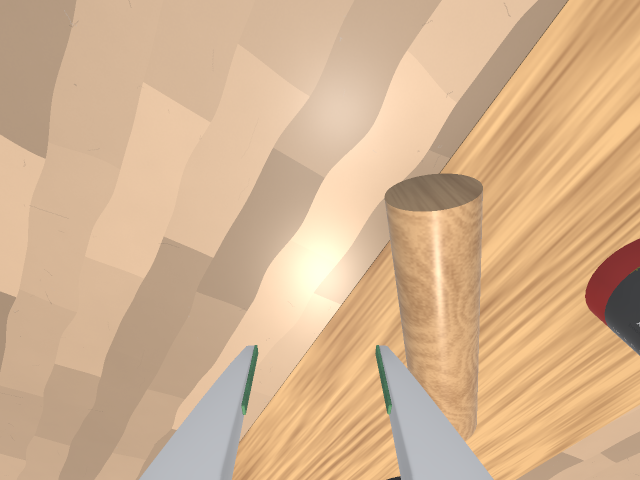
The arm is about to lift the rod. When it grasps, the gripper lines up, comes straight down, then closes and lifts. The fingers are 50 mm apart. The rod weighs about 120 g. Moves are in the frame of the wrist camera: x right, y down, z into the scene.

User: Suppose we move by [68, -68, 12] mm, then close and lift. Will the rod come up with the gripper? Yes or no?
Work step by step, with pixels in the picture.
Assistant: Open fingertips: [410, 191] and [518, 192]
Their height above the table: 12 mm
Way in: a finger hits the rod at [428, 211].
Answer: No

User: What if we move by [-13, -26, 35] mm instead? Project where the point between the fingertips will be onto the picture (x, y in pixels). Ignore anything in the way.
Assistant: [292, 278]

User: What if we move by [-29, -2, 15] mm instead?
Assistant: [255, 334]

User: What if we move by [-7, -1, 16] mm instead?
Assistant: [303, 334]
